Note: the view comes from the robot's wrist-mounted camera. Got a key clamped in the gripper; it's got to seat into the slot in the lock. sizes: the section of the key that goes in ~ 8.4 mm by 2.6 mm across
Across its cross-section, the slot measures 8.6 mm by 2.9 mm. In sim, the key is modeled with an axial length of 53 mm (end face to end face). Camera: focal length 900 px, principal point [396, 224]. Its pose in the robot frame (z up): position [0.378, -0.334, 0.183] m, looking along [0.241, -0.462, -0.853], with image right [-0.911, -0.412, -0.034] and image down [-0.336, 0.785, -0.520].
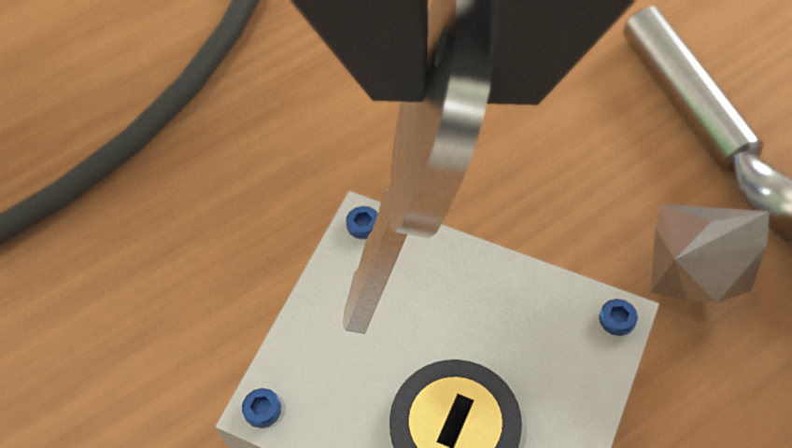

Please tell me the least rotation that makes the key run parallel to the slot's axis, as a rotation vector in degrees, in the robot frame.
[-14, 12, 0]
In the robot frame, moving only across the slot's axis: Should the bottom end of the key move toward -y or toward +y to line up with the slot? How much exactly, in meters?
-y, 0.0001 m
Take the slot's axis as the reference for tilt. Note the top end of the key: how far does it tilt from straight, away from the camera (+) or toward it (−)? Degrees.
7°
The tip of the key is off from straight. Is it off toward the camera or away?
toward
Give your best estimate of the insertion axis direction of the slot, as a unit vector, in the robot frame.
[0.00, 0.00, -1.00]
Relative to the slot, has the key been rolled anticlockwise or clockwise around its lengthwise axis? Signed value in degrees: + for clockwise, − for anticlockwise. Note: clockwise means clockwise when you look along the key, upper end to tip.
-21
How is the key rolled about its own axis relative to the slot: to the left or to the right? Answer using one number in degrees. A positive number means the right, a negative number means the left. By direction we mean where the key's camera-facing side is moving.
21
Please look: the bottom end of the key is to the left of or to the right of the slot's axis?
Left
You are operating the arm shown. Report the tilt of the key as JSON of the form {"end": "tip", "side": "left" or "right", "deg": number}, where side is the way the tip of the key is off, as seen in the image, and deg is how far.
{"end": "tip", "side": "left", "deg": 17}
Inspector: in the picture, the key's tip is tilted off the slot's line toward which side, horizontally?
Left
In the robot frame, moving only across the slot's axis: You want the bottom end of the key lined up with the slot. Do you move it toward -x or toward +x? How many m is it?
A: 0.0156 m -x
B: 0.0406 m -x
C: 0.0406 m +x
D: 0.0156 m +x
A
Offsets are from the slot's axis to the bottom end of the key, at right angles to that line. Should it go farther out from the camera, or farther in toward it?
Farther in toward the camera, 7.0 mm.
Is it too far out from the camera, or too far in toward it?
Too far out from the camera, 7.0 mm.
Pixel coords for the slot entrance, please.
[455, 420]
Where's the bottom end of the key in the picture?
[352, 318]
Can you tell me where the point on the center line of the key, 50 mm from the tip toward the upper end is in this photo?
[465, 33]
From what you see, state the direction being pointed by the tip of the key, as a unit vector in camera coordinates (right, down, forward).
[-0.25, 0.62, 0.75]
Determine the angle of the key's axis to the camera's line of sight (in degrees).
35°
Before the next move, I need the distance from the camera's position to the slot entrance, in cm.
14.3 cm
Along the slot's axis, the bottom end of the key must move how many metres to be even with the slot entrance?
0.0241 m
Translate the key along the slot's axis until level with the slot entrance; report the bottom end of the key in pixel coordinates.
[364, 383]
